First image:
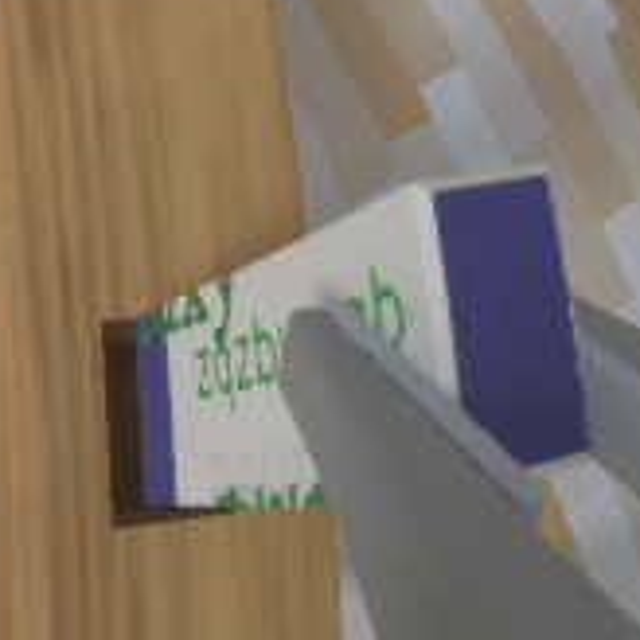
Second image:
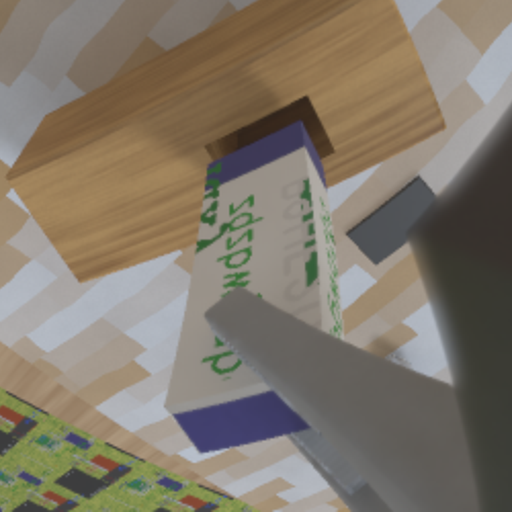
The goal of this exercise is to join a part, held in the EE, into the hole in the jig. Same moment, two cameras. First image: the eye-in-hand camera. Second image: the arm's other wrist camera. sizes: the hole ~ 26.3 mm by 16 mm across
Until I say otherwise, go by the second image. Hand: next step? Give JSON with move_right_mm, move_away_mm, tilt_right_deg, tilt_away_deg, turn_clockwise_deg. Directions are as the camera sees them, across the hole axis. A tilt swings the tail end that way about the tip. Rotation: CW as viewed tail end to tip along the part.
{"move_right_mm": 1.2, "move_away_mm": -0.1, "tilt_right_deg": 0, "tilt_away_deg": 0, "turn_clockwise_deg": 0}
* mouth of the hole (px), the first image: [170, 418]
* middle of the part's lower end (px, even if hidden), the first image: [187, 405]
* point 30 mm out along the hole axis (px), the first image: [270, 399]
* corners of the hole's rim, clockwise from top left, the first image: [100, 320], [222, 309], [237, 512], [111, 529]
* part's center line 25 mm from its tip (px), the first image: [272, 388]
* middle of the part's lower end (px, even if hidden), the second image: [265, 162]
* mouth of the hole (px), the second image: [270, 149]
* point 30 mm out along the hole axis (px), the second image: [272, 229]
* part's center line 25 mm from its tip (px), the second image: [266, 232]
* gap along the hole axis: 5.4 mm
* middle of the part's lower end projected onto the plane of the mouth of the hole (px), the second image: [265, 150]
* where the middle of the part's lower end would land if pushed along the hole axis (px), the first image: [171, 408]
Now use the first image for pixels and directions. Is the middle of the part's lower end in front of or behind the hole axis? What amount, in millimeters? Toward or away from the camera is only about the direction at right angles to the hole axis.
behind, 0.4 mm
